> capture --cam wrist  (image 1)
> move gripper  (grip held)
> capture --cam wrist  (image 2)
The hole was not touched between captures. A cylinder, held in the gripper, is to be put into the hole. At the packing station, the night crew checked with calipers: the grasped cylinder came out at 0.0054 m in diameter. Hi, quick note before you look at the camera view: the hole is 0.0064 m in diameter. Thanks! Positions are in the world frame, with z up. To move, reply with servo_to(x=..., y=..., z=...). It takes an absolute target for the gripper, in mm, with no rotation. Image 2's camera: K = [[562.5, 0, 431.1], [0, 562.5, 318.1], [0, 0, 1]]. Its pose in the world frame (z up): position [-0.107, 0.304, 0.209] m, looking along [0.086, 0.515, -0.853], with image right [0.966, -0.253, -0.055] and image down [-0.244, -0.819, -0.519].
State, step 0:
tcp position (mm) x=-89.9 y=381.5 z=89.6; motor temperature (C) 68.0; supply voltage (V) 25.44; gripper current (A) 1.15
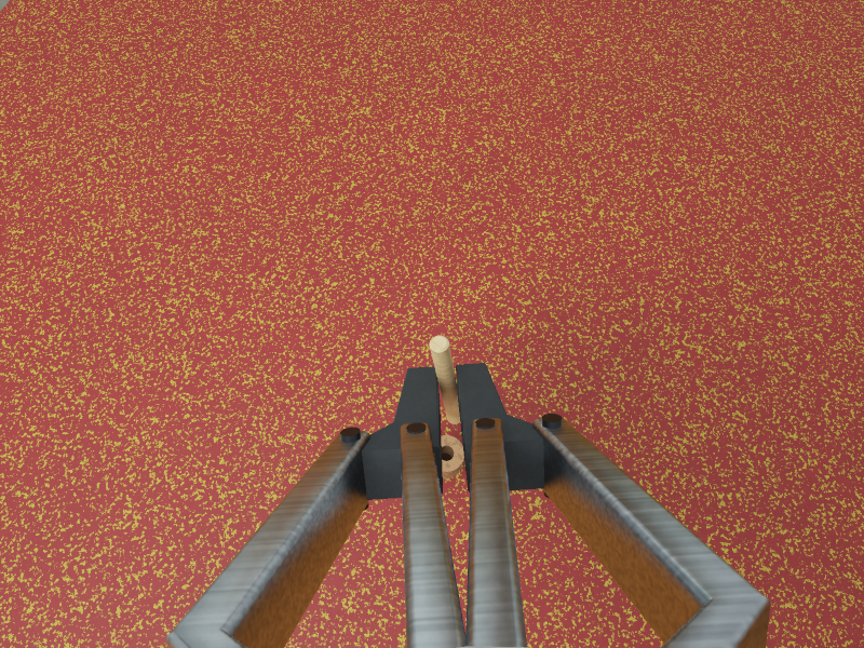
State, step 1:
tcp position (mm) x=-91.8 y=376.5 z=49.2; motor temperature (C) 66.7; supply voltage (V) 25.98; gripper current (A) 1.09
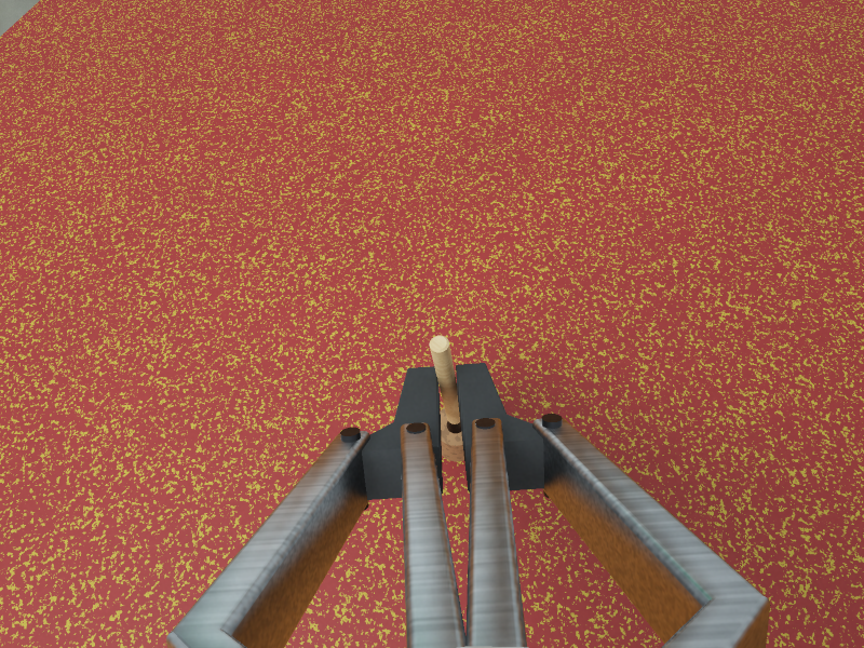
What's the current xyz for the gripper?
x=-91.8 y=376.5 z=49.2
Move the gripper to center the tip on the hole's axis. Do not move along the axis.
servo_to(x=-91.7, y=376.6, z=49.2)
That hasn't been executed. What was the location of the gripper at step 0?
x=-89.9 y=381.5 z=89.6
